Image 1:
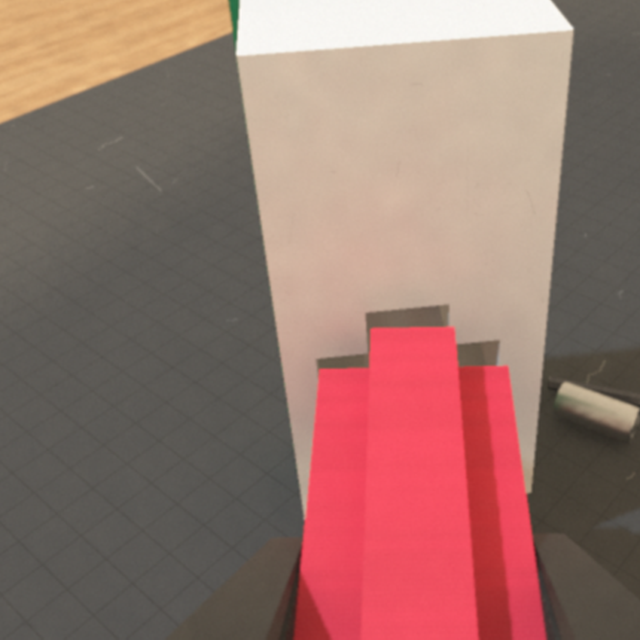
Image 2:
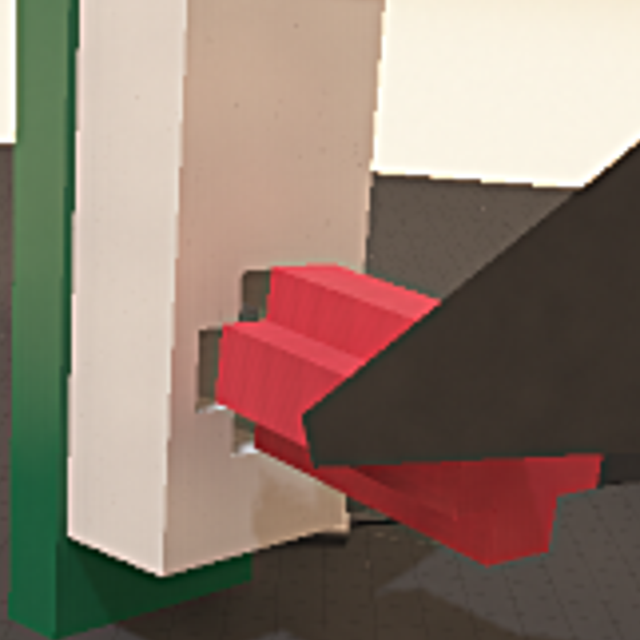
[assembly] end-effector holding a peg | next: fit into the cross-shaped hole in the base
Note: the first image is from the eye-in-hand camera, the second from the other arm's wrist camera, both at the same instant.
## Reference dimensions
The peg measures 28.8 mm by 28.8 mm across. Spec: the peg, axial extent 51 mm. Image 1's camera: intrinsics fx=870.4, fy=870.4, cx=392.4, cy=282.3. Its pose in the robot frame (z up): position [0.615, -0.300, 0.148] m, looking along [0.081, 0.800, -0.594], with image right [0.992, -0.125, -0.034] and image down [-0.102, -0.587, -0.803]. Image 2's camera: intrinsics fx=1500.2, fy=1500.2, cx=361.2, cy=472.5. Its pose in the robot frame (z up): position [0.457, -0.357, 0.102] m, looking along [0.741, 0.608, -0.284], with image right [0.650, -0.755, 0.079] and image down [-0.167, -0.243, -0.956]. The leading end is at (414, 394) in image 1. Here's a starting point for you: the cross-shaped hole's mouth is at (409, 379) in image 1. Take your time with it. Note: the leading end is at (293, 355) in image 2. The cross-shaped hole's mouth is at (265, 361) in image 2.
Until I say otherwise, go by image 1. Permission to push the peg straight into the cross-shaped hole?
No. Tilt the peg's tail end 7° right and 3° toward the camera, pivoting on its leading end. Shift the peg 2.1 mm away from the camera. Then slide it straight in.
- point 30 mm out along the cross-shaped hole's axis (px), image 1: (438, 528)
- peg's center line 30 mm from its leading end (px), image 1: (417, 565)
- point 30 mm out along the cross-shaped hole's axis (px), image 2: (410, 402)
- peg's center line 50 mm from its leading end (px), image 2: (527, 456)
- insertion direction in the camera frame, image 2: [-0.75, -0.24, 0.61]
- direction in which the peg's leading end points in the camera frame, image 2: [-0.66, -0.32, 0.68]
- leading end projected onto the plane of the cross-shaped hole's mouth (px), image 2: (266, 348)
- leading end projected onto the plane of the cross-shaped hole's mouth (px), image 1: (409, 369)
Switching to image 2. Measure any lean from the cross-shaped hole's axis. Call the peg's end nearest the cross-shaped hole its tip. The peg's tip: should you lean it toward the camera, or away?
toward
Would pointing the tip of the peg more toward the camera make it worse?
No
